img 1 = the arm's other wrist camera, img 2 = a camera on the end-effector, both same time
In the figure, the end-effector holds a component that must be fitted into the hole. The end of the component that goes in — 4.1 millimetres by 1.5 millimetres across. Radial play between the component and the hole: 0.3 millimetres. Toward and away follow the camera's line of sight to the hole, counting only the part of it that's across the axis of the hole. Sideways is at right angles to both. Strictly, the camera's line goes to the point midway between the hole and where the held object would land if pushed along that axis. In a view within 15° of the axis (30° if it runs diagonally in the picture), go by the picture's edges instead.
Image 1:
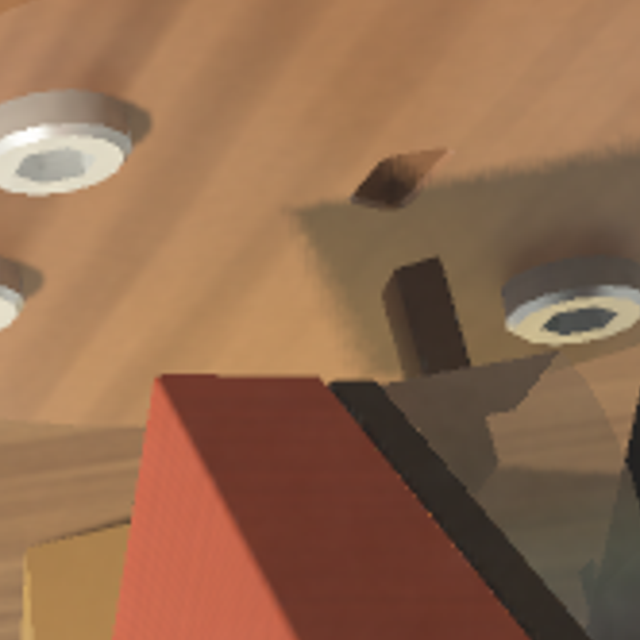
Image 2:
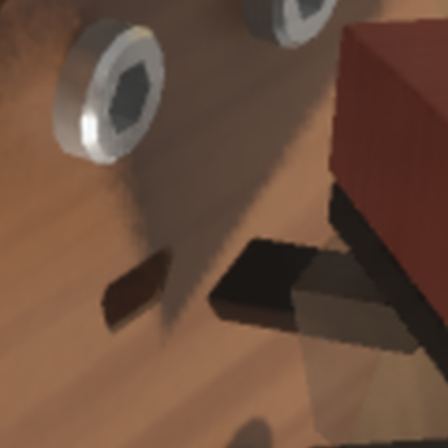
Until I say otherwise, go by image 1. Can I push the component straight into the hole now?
No. Swing the component's back end 5 degrees left and 7 degrees toward the camera, pivoting on its tip. Roll it 13 degrees clockwise, as seen from its back end. Shift the component 2.0 mm toward the camera. Then guide it straight in.
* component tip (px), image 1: (408,277)
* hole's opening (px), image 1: (397,180)
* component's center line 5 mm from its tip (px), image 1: (446,413)
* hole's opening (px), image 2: (136,291)
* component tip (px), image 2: (232,282)
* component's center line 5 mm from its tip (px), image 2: (360,304)
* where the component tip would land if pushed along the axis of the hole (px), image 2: (164,258)
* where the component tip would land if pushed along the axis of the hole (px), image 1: (395,203)
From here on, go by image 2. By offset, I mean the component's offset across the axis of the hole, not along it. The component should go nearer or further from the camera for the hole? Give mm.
Nearer, 1.3 mm.
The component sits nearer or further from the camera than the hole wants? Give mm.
Further, 1.3 mm.
